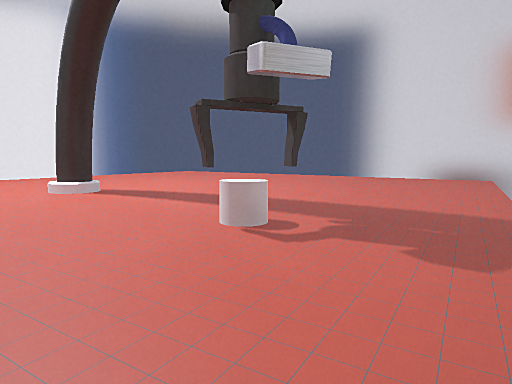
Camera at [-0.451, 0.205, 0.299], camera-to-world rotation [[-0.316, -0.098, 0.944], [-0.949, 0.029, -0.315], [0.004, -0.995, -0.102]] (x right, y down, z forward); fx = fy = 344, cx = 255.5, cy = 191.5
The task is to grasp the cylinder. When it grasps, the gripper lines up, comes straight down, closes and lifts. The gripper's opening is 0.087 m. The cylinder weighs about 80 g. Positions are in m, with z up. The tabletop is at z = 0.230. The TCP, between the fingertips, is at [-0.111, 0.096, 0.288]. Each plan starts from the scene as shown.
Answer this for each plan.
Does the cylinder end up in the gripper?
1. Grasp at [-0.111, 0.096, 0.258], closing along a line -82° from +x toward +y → Yes
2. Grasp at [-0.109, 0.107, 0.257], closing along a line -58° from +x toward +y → Yes
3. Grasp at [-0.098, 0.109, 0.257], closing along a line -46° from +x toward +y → Yes
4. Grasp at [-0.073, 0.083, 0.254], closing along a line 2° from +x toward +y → No
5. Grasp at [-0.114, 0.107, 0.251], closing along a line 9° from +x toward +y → Yes
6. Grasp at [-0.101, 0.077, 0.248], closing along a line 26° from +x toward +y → No
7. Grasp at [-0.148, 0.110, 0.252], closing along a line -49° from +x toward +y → No
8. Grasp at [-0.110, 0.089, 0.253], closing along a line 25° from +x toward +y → Yes
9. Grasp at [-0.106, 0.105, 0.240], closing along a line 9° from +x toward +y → Yes
